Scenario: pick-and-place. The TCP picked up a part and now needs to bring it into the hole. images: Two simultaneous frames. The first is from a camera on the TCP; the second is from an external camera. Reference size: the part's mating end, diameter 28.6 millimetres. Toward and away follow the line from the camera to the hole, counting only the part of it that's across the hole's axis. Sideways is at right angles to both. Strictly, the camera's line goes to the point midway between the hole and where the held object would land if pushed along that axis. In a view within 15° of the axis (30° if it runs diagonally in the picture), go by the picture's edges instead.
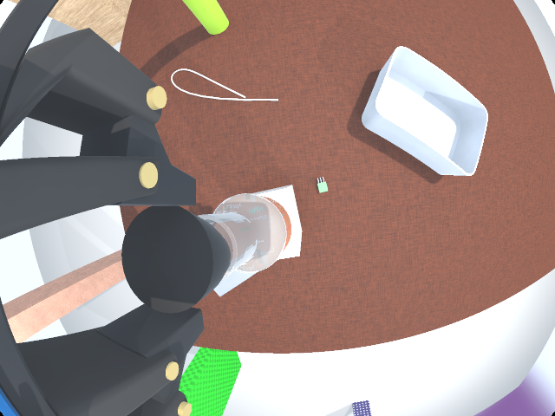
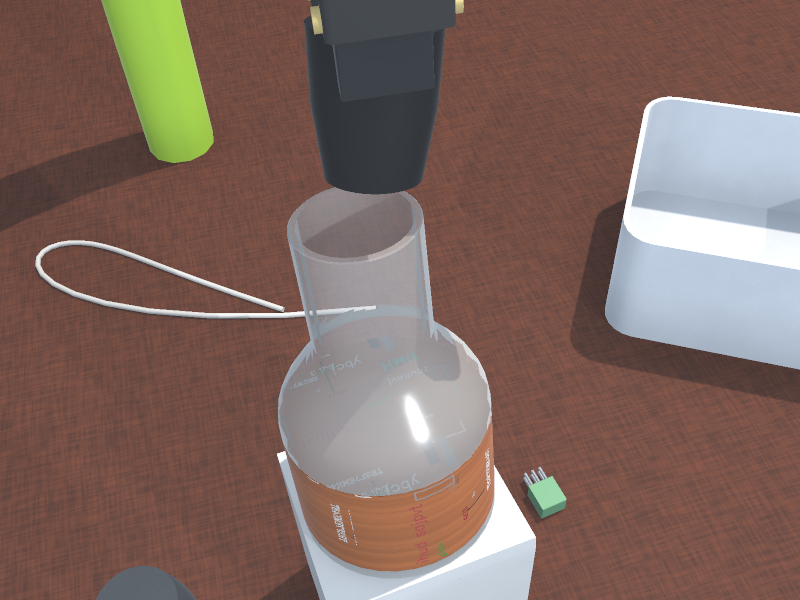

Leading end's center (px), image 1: (204, 255)
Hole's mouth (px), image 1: (205, 249)
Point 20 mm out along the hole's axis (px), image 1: (181, 257)
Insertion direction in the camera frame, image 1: [0.16, 0.00, 0.99]
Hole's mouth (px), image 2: (354, 220)
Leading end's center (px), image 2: (373, 175)
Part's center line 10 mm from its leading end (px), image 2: (374, 133)
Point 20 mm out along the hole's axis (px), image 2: (343, 148)
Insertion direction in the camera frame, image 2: [0.10, 0.75, 0.65]
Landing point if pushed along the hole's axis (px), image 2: (379, 216)
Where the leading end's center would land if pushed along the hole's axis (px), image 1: (216, 250)
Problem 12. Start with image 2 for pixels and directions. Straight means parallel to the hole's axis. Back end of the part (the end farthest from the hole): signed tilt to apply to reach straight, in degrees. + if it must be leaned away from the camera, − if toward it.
-11°
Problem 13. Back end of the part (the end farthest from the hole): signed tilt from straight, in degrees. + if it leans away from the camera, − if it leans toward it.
11°
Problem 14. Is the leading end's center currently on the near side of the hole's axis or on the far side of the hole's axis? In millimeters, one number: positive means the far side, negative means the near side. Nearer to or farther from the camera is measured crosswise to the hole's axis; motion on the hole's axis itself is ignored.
0.0
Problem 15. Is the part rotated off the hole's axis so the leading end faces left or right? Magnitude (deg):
8° left
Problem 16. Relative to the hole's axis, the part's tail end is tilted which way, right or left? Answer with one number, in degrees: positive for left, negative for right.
-8
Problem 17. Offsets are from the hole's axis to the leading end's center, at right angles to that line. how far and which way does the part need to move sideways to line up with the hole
6.0 mm left
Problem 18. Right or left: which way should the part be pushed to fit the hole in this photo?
It should be pushed to the left.
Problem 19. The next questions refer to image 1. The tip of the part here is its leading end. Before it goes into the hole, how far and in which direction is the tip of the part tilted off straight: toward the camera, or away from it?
12° away from the camera
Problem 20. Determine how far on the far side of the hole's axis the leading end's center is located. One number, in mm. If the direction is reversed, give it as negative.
-5.5
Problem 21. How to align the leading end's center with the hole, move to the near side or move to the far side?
Far side
